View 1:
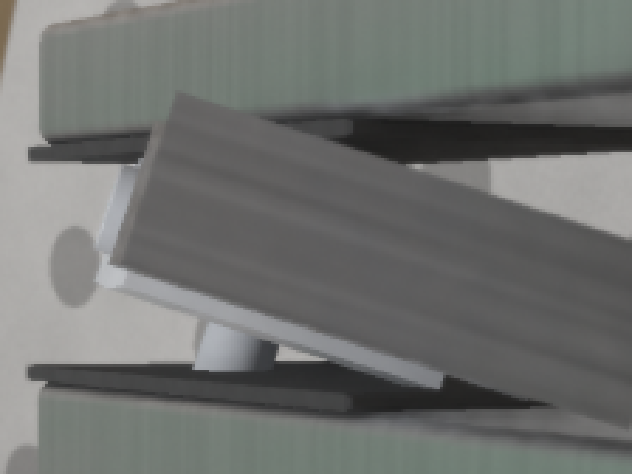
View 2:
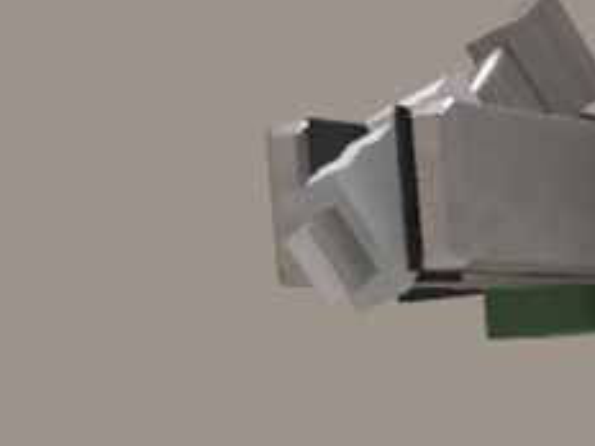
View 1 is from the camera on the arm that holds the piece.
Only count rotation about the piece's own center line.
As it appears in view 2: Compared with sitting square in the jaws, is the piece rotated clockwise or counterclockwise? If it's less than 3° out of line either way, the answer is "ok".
Counterclockwise
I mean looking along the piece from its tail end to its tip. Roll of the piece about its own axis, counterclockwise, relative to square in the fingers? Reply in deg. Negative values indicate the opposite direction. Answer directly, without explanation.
-18
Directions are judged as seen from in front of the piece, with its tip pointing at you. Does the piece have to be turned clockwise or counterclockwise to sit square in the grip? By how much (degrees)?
Clockwise, 18°
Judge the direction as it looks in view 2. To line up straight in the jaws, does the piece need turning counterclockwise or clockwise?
Clockwise
